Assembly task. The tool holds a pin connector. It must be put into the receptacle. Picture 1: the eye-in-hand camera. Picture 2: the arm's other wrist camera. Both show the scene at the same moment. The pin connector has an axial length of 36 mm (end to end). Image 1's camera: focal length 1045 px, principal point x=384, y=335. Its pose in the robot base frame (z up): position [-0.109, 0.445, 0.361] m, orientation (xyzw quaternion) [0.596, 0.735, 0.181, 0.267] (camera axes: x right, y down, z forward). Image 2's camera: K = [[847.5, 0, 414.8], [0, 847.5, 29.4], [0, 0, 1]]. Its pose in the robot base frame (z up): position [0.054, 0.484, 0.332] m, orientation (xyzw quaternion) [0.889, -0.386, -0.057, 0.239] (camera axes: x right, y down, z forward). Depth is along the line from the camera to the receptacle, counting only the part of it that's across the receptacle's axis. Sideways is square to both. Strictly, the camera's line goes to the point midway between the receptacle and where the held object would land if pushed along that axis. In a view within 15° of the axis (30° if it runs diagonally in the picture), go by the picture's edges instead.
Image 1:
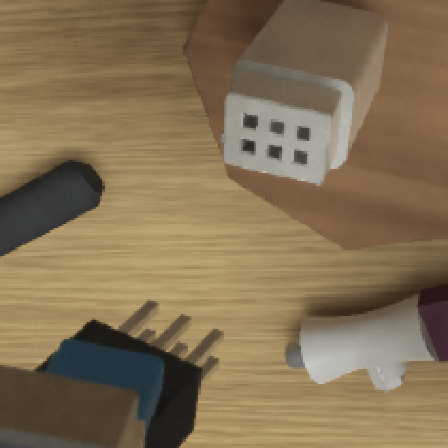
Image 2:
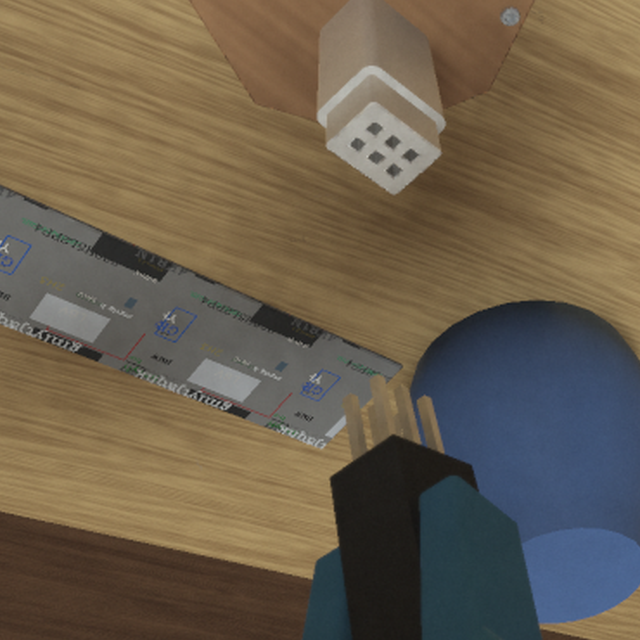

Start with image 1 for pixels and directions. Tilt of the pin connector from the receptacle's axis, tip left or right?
Right
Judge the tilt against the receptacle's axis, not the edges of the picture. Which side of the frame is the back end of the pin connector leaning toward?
Left
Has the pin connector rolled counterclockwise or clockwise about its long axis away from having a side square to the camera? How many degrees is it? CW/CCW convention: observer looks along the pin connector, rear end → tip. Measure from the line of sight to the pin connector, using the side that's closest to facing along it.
Counterclockwise, 27.5°
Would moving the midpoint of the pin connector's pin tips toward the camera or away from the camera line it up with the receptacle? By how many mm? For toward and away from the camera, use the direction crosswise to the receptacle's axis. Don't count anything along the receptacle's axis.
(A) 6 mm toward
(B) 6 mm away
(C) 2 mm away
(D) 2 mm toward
C
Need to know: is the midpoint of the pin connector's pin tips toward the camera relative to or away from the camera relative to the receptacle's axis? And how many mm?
Toward, 2 mm
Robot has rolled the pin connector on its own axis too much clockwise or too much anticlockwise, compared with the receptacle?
clockwise
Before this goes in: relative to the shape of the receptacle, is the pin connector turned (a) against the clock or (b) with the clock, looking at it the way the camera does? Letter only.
b
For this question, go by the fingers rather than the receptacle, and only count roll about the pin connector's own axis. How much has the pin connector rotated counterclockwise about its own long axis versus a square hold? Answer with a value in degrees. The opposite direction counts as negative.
-0.1
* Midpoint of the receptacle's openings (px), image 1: x=275, y=140
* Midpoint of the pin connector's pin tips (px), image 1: x=184, y=333
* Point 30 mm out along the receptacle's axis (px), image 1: x=227, y=220
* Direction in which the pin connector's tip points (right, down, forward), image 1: [0.36, -0.52, 0.77]
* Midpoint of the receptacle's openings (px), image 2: x=384, y=150
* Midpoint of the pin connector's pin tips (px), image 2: x=387, y=398
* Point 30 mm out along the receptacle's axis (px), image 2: x=393, y=253
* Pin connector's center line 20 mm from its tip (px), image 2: x=419, y=549
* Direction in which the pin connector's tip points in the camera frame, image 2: [-0.22, -0.58, 0.78]
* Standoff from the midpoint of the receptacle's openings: 61 mm
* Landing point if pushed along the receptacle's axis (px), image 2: x=371, y=143
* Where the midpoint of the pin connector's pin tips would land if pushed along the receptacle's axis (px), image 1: x=292, y=141
